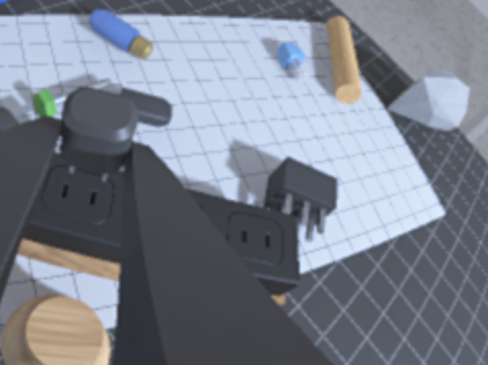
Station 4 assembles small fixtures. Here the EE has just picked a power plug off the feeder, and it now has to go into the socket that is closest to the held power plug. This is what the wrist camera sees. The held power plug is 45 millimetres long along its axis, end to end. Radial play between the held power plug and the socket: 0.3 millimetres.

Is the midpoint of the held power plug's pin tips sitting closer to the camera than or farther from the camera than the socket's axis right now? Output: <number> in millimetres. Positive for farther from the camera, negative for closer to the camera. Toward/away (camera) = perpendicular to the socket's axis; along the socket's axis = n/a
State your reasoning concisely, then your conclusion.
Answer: Bottom at [89, 170], socket at [79, 193]
Gap along the axis ≈ 29.1 mm
Pushed straight in, it lands at [76, 204]
Its miss has a component of 10.5 px closer to the camera
Scale that way ≈ 1.98 px/mm
Offset = 10.5 / 1.98 = 5.3 mm
=> -5.3

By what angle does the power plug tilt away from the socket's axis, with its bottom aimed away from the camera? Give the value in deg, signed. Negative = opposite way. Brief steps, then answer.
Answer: Bottom at [89, 170]
30 mm back along its center line: [96, 133]
If it were straight, that would be at [106, 123]
The difference has a component of 11.3 px closer to the camera
At about 2.37 px/mm, that's 11.3 / 2.37 = 4.8 mm
Its rear end leans asin(4.8 / 30) = 9° that way, so its bottom points farther from the camera
=> 9

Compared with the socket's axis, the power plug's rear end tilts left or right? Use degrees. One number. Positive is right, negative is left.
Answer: -4
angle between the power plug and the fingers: 49°
